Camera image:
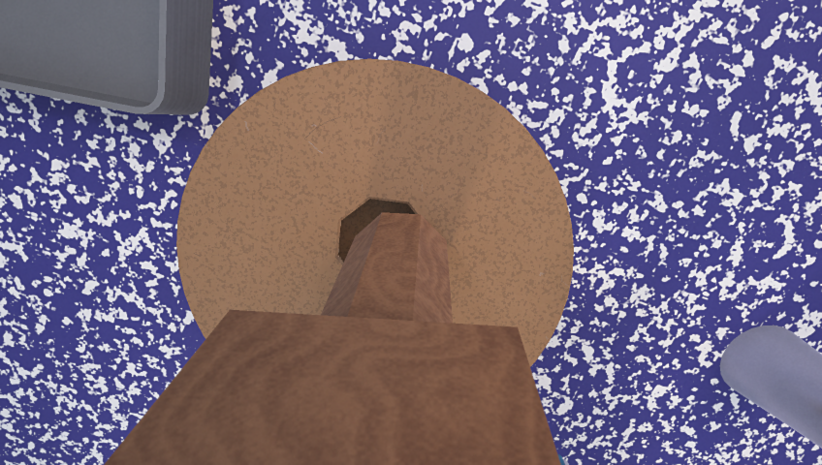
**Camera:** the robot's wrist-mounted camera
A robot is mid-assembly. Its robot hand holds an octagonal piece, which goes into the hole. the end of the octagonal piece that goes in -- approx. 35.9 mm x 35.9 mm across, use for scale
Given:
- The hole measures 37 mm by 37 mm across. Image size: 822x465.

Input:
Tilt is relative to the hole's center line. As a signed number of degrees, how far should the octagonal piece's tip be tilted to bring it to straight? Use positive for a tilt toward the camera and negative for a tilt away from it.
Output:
-8°

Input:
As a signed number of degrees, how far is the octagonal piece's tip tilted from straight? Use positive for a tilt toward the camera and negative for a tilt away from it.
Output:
+8°

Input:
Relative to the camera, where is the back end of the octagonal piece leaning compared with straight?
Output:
Away from the camera

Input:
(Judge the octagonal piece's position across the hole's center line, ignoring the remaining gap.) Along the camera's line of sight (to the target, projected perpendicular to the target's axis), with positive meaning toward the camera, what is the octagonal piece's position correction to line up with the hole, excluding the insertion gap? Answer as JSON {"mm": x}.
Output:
{"mm": 1}

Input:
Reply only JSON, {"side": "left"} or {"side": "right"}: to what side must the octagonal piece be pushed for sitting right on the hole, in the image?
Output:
{"side": "left"}

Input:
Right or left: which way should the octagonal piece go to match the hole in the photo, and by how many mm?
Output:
Left, 8 mm
